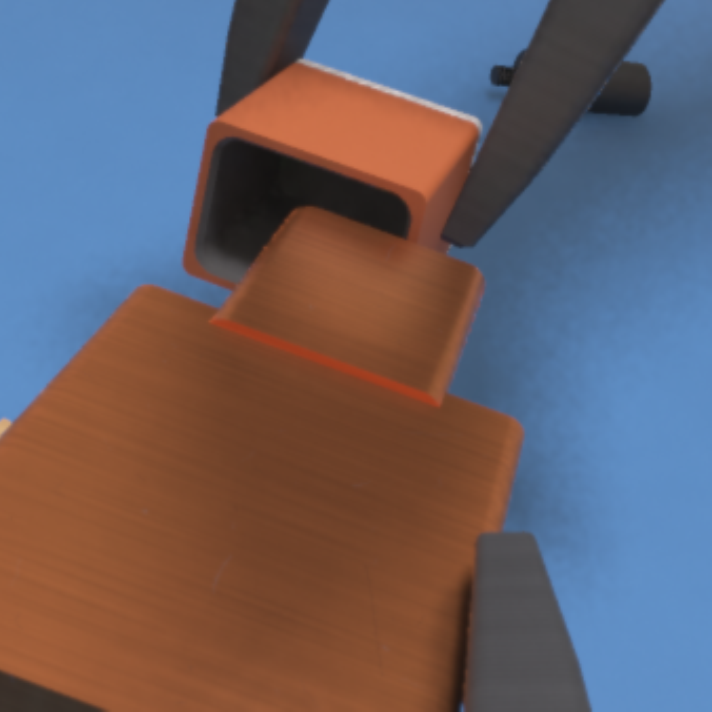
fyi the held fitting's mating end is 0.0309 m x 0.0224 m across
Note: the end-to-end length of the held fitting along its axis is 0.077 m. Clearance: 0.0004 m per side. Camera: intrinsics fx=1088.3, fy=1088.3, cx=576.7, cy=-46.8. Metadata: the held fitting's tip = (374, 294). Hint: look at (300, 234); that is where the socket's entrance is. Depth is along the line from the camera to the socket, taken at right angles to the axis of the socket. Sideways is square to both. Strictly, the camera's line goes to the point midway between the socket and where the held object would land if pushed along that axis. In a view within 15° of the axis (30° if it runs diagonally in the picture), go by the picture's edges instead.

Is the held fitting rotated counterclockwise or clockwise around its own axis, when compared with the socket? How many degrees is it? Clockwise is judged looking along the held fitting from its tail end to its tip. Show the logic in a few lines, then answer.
Across its tip, its midline runs from (283, 260) to (465, 327)
Matched to the socket, that would run from (282, 266) to (467, 322)
So it's rolled about 4° clockwise
Answer: Clockwise, 4°

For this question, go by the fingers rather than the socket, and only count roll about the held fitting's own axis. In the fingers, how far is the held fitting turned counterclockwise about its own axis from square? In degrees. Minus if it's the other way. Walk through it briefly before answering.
Across its tip, its midline runs from (283, 260) to (465, 327)
Square in the fingers, that would run from (280, 288) to (469, 300)
So it's rolled about 19° clockwise
Answer: -19

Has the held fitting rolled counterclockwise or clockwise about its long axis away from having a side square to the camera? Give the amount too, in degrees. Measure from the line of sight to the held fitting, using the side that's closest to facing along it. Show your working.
Across its tip, its midline runs from (283, 260) to (465, 327)
Square to the camera, that would run from (288, 249) to (460, 338)
So it's rolled about 8° counterclockwise
Answer: Counterclockwise, 8°

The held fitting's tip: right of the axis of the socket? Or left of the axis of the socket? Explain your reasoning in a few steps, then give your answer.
Tip at (374, 294), socket at (300, 234)
Gap along the axis ≈ 5.5 mm
Pushed straight in, it lands at (387, 276)
Its miss has a component of 94.0 px right
Scale that way ≈ 6.38 px/mm
Offset = 94.0 / 6.38 = 14.7 mm
Answer: Right

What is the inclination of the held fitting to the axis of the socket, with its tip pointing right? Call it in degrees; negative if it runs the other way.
-5

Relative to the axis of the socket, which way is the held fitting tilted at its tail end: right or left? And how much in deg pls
Right, 5°
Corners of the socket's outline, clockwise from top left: (221, 136), (409, 203), (377, 330), (196, 263)
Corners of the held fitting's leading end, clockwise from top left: (301, 201), (486, 269), (445, 384), (266, 318)
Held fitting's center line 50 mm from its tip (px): (238, 552)
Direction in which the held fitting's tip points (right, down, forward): [0.11, -0.25, 0.96]
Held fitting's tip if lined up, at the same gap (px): (284, 251)
